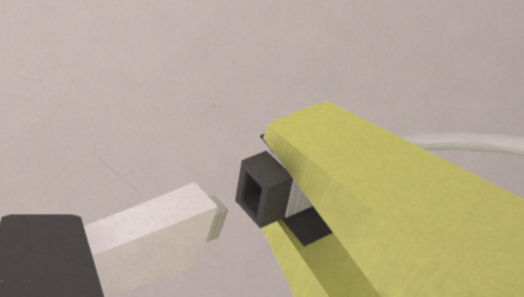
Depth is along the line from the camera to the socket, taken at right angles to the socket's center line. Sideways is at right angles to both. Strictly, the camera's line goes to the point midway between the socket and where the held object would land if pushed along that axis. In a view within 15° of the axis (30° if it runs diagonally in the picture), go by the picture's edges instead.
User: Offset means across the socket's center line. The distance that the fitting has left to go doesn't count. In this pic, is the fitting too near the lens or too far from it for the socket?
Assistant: Too near

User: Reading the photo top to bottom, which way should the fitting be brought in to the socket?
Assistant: Toward the top

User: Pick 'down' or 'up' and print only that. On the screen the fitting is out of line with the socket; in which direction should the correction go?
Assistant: up

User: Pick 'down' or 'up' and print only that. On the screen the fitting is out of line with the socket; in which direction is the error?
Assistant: down

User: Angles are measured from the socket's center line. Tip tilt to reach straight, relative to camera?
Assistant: 9.5° toward the camera.

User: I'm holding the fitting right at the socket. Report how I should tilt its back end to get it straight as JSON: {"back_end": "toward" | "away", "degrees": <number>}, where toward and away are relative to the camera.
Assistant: {"back_end": "away", "degrees": 9.5}
